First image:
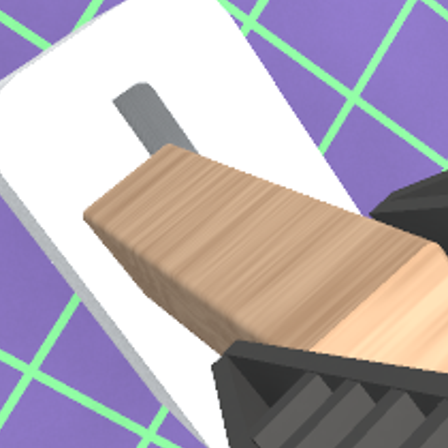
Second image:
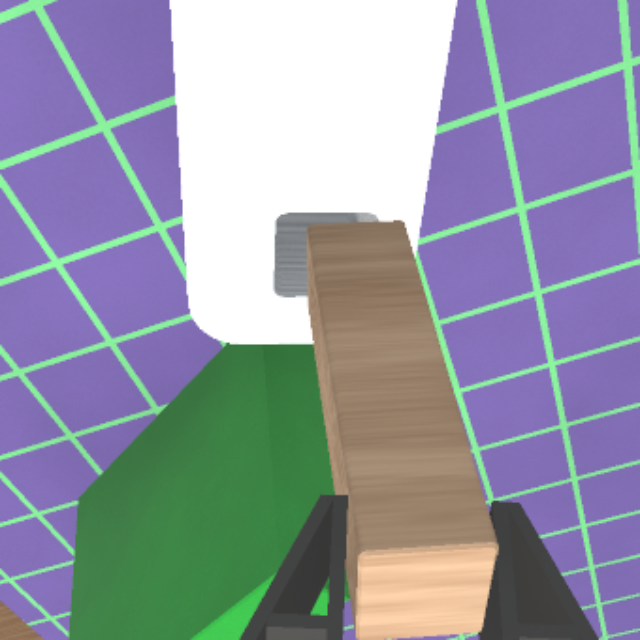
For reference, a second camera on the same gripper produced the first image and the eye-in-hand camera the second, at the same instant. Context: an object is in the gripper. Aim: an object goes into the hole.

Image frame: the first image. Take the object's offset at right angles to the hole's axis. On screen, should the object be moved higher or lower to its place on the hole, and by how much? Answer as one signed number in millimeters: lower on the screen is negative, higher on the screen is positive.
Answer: +9 mm
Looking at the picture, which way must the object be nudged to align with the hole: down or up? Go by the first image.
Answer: Up
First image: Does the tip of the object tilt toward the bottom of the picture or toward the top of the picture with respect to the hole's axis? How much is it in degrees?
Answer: 6 degrees up
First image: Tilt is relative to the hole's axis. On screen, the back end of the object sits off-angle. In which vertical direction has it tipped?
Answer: Down
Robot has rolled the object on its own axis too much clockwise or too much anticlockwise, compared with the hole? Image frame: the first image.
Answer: anticlockwise
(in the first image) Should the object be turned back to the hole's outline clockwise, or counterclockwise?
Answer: clockwise
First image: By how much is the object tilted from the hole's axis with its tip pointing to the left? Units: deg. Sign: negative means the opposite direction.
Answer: 4
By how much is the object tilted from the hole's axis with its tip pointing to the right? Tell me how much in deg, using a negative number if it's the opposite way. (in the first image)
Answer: -4
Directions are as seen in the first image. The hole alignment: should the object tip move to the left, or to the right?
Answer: left
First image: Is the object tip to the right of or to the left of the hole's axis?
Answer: right
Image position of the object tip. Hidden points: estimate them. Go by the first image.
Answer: x=158, y=220
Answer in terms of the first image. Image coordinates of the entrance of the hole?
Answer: x=133, y=162
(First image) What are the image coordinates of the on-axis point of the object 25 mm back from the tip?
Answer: x=213, y=252
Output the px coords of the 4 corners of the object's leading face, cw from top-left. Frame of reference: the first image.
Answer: x=82, y=214, x=168, y=144, x=230, y=227, x=148, y=295
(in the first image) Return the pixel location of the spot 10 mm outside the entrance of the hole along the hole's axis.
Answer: x=146, y=163
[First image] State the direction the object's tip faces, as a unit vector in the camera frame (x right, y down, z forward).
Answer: [-0.45, -0.18, 0.87]
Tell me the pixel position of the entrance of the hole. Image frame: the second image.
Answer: x=325, y=260
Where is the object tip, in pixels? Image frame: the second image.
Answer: x=355, y=265
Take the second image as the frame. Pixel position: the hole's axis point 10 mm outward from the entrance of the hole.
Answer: x=330, y=294
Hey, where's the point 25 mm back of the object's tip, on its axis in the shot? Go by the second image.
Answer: x=371, y=345
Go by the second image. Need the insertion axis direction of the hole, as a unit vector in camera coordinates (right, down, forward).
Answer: [-0.08, -0.81, 0.58]
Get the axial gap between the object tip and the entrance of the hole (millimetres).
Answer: 12
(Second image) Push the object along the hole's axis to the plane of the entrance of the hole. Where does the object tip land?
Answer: x=348, y=225
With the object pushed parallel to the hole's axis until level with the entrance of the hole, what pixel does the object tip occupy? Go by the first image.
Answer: x=143, y=215
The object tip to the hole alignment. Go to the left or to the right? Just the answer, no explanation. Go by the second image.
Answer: left
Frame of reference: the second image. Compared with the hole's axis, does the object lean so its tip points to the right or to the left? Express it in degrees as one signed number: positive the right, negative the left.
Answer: -1
